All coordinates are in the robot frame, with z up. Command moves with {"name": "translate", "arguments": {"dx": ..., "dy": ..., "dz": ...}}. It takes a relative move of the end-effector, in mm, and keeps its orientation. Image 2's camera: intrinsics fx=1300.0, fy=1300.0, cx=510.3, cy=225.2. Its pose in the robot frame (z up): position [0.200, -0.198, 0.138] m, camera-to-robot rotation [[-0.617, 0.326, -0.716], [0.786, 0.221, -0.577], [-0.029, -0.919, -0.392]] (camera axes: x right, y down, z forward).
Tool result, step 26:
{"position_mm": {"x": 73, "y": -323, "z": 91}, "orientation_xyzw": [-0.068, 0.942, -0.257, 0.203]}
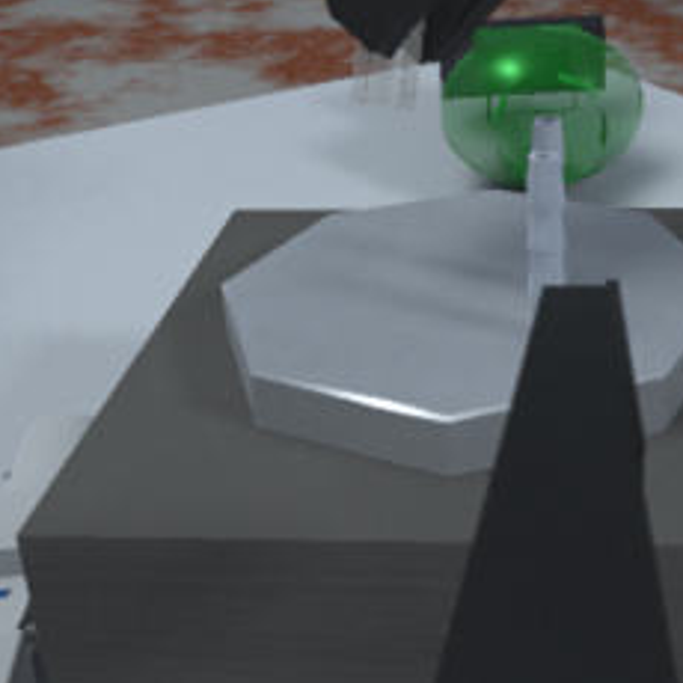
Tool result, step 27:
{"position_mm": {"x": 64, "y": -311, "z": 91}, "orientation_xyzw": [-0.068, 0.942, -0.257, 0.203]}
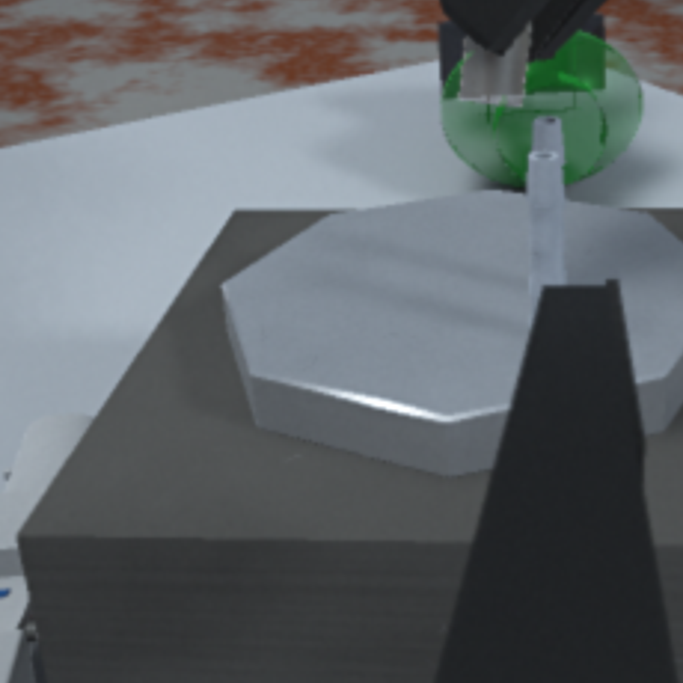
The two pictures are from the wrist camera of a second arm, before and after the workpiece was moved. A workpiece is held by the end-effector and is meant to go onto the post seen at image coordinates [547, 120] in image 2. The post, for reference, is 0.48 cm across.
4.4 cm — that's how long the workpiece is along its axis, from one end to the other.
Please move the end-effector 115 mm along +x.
{"name": "translate", "arguments": {"dx": 115, "dy": 0, "dz": 0}}
